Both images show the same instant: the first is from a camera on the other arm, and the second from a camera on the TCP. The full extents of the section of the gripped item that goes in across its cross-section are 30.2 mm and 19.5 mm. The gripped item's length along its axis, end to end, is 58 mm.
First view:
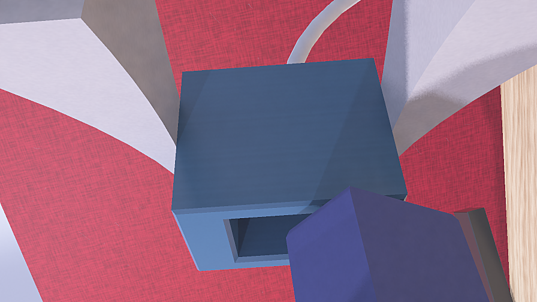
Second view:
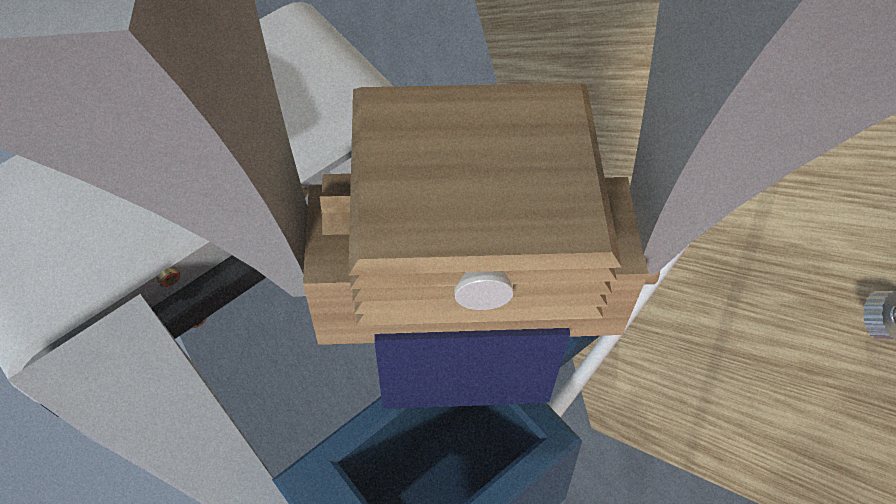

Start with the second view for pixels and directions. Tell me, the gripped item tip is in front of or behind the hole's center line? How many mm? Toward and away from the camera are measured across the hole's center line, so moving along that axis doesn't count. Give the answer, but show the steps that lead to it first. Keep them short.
The second view: leading end at x=463, y=359, hole at x=438, y=448
The first view: leading end at x=371, y=222, hole at x=302, y=238
Let g be the gap along the axis, d the offset away from the second view's camera, and s the offset to the right in the second view
s ≈ 6.4 mm
In the second view it looks 15.3 mm out along the axis: 0.32 g + 0.95 d - 0.06 s = 15.3
In the first view it looks -2.0 mm out along the axis: 0.9 g - 0.35 d + 0.25 s = -2.0
Solving: g = 2.1 mm, d = 15.8 mm
Answer: behind, 15.8 mm
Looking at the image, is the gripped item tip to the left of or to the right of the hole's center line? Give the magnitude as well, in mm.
right, 6.4 mm
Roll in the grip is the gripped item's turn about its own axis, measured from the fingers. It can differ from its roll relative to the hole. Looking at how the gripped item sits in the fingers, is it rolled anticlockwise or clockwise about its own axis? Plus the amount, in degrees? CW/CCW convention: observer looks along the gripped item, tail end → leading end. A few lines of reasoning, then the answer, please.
Across its leading end, its midline runs from x=386, y=362 to x=538, y=357
Square in the fingers, that would run from x=386, y=362 to x=538, y=357
So it's rolled about 0°
Answer: 0 deg
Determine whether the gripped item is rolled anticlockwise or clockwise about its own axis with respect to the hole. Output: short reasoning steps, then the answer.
Across its leading end, its midline runs from x=386, y=362 to x=538, y=357
Matched to the hole, that would run from x=402, y=404 to x=519, y=318
So it's rolled about 37° clockwise
Answer: clockwise
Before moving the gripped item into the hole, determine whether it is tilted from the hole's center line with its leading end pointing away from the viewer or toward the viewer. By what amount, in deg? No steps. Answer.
toward, 1 deg
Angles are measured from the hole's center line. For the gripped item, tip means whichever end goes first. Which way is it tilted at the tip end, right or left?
left
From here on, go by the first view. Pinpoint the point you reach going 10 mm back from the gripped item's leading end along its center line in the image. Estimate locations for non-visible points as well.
x=384, y=268
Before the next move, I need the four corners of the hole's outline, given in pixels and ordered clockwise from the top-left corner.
x=228, y=221, x=377, y=211, x=366, y=252, x=238, y=261
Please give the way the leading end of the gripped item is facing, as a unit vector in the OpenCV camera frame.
[-0.12, -0.81, 0.57]
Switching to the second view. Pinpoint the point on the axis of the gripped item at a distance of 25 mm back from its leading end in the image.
x=468, y=292
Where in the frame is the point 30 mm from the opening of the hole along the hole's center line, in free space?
x=427, y=384
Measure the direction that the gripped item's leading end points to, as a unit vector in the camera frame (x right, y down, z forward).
[-0.02, 0.55, 0.83]
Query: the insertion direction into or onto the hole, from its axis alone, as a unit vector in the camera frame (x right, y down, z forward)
[0.05, 0.53, 0.85]
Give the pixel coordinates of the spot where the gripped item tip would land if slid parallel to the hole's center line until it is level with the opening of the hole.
x=463, y=364
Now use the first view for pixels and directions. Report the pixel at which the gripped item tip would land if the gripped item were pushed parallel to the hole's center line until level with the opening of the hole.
x=369, y=212
